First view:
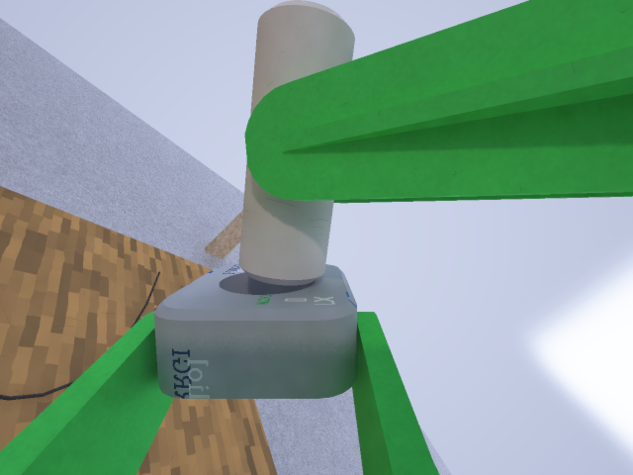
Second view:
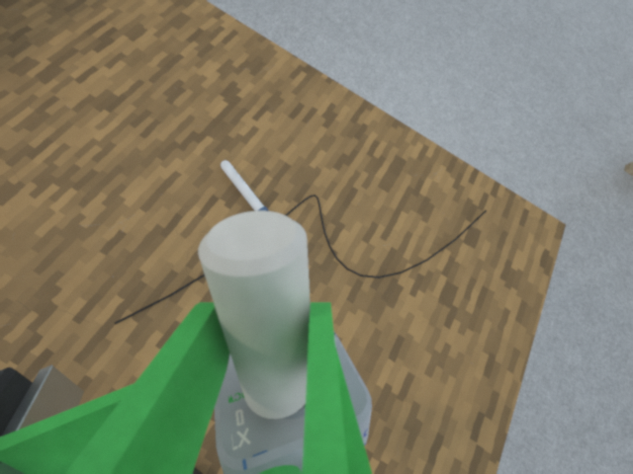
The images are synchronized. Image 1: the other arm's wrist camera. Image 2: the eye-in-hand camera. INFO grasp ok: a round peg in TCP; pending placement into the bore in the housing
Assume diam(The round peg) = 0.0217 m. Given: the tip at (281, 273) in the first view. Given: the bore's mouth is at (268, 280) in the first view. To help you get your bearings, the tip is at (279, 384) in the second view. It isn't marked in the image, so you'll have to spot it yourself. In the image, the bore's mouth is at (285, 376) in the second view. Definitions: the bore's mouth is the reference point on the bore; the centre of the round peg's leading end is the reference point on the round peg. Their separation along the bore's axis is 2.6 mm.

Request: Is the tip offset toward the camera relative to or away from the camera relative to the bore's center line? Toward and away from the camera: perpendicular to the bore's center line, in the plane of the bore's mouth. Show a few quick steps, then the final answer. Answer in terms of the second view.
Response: The second view: tip at (279, 384), bore at (285, 376)
The first view: tip at (281, 273), bore at (268, 280)
Let g be the gap along the axis, d the offset away from the second view's camera, and s the offset to the right in the second view
s ≈ -2.3 mm
In the second view it looks -2.0 mm out along the axis: 0.61 g + 0.79 d + 0.01 s = -2.0
In the first view it looks 1.6 mm out along the axis: 0.97 g + 0.08 d + 0.24 s = 1.6
Solving: g = 2.6 mm, d = -4.5 mm
Answer: Toward
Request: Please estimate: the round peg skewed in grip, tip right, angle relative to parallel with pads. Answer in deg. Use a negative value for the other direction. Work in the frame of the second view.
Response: 1
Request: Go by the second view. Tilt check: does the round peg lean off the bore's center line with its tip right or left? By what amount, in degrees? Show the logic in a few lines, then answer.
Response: Tip at (279, 384)
50 mm back along its center line: (257, 261)
If it were straight, that would be at (265, 245)
The difference has a component of 8.2 px left
At about 4.51 px/mm, that's 8.2 / 4.51 = 1.8 mm
Its tail end leans asin(1.8 / 50) = 2° that way, so its tip points right
Answer: Right, 2°
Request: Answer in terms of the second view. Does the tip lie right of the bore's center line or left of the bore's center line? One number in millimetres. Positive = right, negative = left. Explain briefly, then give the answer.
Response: Tip at (279, 384), bore at (285, 376)
Gap along the axis ≈ 2.6 mm
Pushed straight in, it lands at (279, 389)
Its miss has a component of 7.3 px left
Scale that way ≈ 3.11 px/mm
Offset = 7.3 / 3.11 = 2.3 mm
Answer: -2.3
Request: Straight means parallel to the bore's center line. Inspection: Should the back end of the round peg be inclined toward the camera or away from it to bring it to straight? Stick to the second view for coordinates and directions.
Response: The back end should be inclined 7° away from the camera.
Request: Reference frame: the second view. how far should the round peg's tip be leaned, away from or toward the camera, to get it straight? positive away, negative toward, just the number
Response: -7°
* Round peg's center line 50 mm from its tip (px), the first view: (304, 63)
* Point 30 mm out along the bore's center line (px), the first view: (266, 165)
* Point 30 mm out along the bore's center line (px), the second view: (280, 306)
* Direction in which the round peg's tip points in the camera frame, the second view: [0.02, 0.82, 0.57]
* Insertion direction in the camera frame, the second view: [0.01, 0.89, 0.45]
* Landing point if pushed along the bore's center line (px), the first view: (282, 283)
